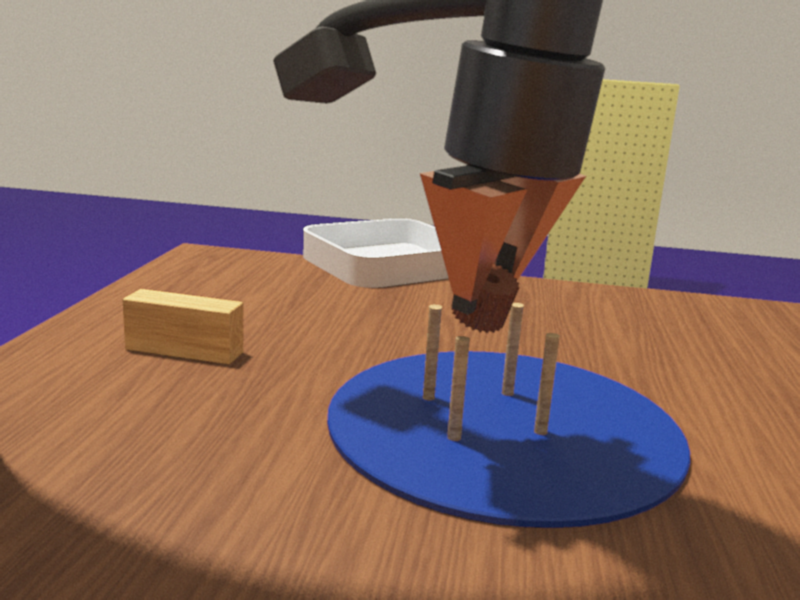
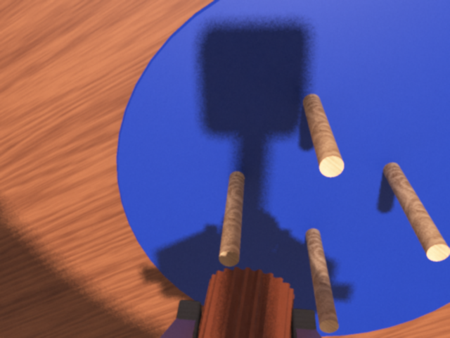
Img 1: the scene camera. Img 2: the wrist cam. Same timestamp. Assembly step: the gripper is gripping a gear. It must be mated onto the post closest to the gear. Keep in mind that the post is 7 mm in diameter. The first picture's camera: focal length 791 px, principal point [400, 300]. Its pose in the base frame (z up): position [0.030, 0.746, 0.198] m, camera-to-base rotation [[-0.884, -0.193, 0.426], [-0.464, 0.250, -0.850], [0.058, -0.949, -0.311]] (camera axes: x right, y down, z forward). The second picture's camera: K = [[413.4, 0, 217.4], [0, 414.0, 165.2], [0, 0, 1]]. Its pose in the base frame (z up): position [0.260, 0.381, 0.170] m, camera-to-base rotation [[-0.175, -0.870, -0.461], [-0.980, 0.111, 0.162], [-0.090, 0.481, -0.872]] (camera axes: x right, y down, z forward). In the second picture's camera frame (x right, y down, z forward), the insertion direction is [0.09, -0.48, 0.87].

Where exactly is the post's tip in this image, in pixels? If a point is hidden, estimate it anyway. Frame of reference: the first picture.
[462, 338]
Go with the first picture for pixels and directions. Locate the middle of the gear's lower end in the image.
[477, 315]
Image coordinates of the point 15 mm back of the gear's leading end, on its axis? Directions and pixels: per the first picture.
[487, 291]
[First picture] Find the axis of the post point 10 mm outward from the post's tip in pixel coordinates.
[464, 319]
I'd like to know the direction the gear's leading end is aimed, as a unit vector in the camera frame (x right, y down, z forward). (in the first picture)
[-0.25, 0.79, 0.56]
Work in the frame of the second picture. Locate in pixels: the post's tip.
[229, 258]
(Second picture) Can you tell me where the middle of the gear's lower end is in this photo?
[251, 288]
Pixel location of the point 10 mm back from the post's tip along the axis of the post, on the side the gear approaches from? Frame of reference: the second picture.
[227, 279]
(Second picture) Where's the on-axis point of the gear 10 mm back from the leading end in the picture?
[246, 318]
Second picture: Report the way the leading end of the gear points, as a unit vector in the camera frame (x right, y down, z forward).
[0.19, -0.73, 0.65]
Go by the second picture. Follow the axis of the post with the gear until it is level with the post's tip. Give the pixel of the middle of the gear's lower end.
[252, 265]
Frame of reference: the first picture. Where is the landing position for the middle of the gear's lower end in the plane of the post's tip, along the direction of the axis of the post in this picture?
[476, 335]
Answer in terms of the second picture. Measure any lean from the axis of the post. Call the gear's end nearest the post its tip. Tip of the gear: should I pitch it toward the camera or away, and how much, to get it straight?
Away, 20°
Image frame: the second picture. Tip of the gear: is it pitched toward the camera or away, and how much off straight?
Toward, 20°
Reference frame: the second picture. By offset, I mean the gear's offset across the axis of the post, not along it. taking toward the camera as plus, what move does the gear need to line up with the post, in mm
+2.4 mm
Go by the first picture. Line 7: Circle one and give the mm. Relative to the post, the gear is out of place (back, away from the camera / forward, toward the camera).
Back, away from the camera, 5.5 mm
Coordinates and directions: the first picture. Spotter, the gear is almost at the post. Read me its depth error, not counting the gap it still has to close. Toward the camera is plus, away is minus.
-5.5 mm
